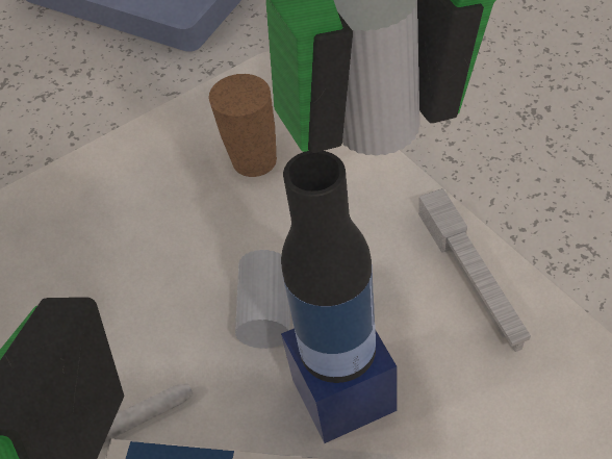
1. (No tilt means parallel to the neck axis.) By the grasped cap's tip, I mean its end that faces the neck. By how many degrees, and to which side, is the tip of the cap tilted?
2° to the right
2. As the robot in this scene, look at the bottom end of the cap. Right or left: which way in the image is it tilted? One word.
right
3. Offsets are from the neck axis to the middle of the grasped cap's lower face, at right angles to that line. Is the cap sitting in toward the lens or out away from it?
out
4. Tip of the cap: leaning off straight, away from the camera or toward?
Toward
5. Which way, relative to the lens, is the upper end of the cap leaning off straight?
Away from the lens
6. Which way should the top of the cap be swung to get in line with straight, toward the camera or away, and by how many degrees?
Toward the camera, 3°
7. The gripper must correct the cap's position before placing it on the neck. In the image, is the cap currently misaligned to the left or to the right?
To the right
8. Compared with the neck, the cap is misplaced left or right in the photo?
Right
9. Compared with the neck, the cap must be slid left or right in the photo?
Left
